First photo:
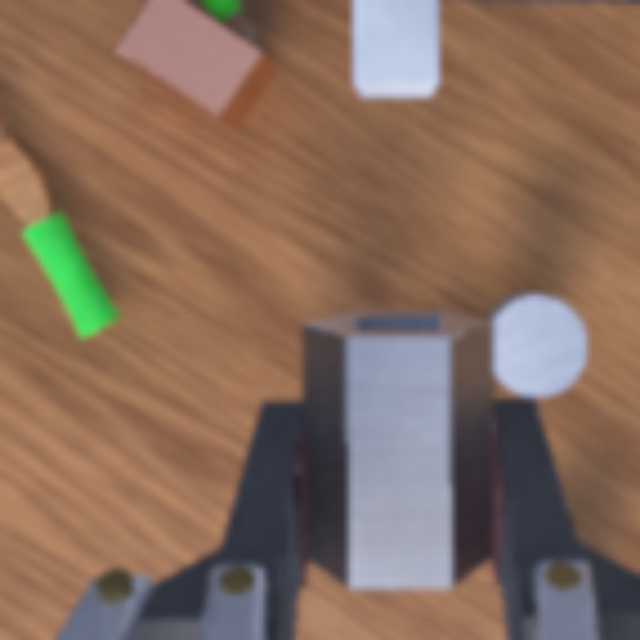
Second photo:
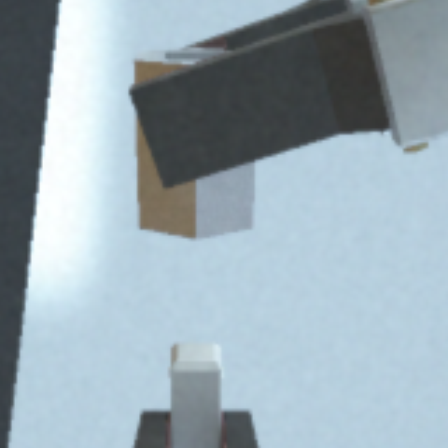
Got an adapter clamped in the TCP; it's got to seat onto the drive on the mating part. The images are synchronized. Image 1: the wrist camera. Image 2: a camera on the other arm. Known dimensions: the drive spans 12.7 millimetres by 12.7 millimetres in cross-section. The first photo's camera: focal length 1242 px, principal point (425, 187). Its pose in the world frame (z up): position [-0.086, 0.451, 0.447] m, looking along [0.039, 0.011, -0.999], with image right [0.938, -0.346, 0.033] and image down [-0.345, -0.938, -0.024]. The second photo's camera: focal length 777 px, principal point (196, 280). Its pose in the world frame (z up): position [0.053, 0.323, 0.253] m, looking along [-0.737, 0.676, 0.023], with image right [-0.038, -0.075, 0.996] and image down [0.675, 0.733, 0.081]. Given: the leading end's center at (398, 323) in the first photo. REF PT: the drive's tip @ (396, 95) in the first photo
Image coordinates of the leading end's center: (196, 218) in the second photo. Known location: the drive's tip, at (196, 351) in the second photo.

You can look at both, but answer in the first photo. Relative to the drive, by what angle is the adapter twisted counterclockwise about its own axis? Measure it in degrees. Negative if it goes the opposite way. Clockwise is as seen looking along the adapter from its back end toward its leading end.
0
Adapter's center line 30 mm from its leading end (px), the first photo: (399, 515)
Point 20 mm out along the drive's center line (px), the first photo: (397, 227)
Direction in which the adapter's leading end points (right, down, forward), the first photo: [-0.01, -1.00, -0.06]
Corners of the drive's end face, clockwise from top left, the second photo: (175, 341), (216, 341), (217, 361), (174, 361)
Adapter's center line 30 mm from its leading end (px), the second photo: (196, 87)
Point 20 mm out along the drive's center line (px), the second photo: (196, 277)
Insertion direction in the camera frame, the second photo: [0.00, 0.92, 0.39]
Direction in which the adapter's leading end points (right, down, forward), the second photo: [0.00, 0.92, 0.39]
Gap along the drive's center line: 35 mm
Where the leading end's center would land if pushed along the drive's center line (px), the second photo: (196, 351)
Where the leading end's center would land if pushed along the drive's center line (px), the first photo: (396, 95)
